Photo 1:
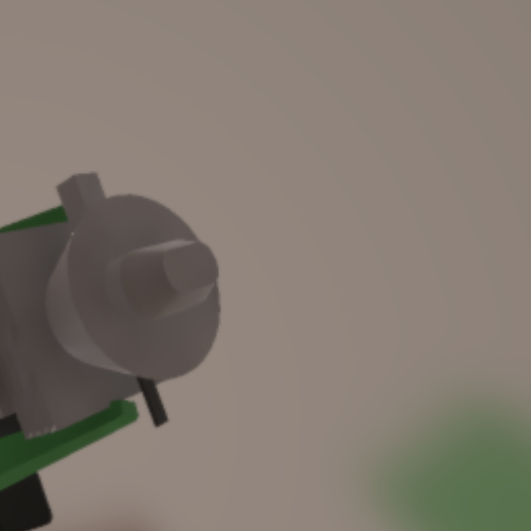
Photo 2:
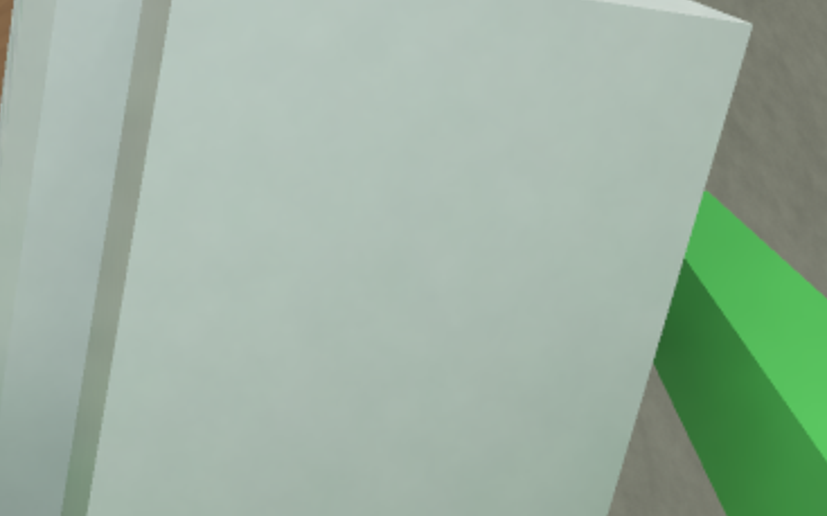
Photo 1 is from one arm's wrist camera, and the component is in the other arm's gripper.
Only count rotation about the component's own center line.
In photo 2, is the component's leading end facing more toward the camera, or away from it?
Away
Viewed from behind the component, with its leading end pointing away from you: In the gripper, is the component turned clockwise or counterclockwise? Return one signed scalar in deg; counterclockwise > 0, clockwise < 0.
-16.1
